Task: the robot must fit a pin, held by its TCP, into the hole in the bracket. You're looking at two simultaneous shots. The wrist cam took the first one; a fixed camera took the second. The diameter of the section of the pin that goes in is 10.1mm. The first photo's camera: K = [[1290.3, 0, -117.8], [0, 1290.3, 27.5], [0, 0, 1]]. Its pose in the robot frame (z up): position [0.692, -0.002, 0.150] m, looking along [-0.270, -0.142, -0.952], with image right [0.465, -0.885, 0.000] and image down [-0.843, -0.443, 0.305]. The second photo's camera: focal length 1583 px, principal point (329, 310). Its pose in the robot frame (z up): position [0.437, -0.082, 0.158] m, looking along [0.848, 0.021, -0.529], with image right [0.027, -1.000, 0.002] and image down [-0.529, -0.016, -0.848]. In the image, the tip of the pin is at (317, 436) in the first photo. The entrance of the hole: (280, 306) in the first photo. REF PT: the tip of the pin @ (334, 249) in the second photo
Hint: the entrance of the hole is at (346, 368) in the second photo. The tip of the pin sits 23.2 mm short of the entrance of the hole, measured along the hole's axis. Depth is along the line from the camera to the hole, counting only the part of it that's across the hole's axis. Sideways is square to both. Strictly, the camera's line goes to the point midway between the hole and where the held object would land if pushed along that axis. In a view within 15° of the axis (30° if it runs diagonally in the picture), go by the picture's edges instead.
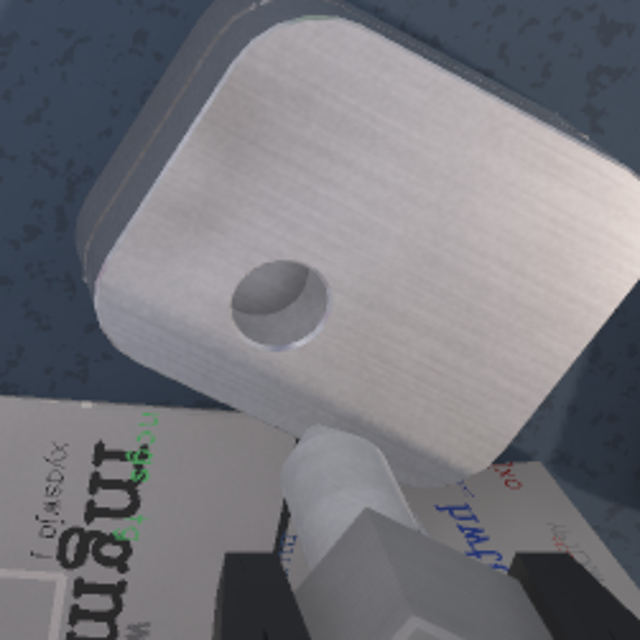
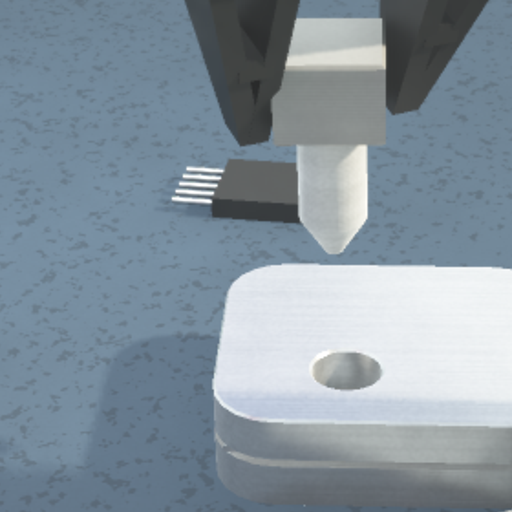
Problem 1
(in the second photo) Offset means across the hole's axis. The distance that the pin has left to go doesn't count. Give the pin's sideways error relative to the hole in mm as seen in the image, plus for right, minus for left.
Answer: -2.1 mm

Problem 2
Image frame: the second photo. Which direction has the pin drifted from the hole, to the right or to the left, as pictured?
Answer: It has drifted to the left.

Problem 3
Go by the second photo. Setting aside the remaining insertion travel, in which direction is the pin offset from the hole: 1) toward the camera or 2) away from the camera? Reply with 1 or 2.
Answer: 1

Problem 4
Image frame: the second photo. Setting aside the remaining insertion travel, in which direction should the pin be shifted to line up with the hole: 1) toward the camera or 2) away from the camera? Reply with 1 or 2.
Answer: 2

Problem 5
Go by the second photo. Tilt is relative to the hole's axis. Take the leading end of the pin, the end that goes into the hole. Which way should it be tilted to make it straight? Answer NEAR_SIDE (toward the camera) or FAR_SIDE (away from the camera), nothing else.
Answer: NEAR_SIDE

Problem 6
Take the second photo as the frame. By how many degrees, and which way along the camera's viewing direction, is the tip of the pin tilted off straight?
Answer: 4° away from the camera
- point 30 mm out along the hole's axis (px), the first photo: (373, 468)
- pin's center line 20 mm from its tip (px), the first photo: (380, 587)
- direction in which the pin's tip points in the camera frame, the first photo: [0.05, -0.35, 0.94]
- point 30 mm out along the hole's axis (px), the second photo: (348, 201)
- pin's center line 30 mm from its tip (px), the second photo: (329, 69)
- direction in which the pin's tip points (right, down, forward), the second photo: [0.02, 0.81, 0.58]
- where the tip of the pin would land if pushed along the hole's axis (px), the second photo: (333, 377)
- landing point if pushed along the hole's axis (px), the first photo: (253, 315)

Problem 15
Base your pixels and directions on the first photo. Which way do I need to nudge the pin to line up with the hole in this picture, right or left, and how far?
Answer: Right, 3.2 mm

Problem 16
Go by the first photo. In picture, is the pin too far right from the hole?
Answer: No
